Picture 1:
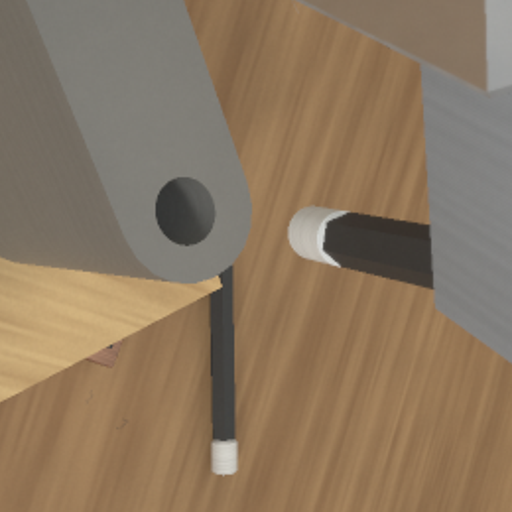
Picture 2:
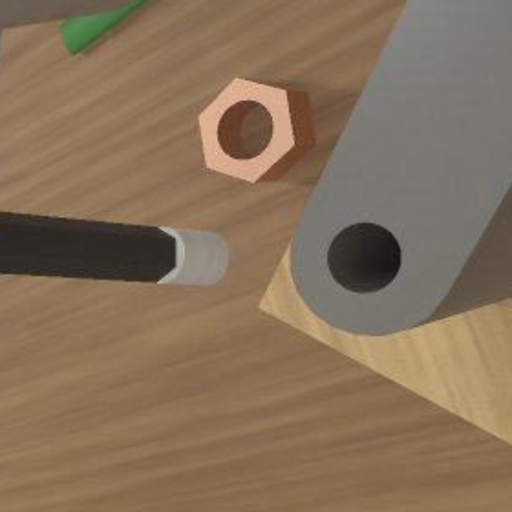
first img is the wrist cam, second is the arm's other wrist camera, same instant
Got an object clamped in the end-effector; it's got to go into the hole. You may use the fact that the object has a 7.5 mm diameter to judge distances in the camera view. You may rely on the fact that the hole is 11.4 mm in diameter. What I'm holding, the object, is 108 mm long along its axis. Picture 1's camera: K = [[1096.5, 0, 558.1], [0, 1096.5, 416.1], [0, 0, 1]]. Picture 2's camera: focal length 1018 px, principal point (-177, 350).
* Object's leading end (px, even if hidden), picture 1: (309, 232)
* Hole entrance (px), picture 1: (185, 211)
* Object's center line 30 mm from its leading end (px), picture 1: (421, 255)
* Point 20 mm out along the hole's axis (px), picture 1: (259, 215)
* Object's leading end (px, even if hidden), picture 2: (210, 259)
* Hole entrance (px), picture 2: (363, 258)
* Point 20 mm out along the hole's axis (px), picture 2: (307, 268)
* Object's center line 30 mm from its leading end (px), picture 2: (49, 246)
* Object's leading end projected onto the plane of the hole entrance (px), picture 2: (332, 241)
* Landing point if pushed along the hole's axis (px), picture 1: (157, 222)

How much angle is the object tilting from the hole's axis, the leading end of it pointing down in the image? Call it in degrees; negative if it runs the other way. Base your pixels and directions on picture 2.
+9

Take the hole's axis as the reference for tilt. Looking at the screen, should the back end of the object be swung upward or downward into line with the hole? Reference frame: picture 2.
downward

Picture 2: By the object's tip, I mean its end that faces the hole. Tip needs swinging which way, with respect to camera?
Away from the camera.

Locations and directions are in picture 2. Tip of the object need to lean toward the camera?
No

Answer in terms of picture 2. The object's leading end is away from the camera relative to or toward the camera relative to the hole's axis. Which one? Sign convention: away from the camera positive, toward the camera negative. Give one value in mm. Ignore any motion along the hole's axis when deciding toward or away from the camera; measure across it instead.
+4.3

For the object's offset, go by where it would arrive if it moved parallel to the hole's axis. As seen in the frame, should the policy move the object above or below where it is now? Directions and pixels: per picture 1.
Above

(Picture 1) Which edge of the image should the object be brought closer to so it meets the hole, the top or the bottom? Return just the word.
top

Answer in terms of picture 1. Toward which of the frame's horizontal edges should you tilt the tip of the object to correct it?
Toward the bottom edge

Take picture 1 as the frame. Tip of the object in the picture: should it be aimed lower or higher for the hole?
lower

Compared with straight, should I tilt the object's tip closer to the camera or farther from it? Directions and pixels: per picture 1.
Closer to the camera.

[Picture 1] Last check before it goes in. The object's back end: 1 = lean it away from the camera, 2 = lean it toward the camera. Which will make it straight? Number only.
1
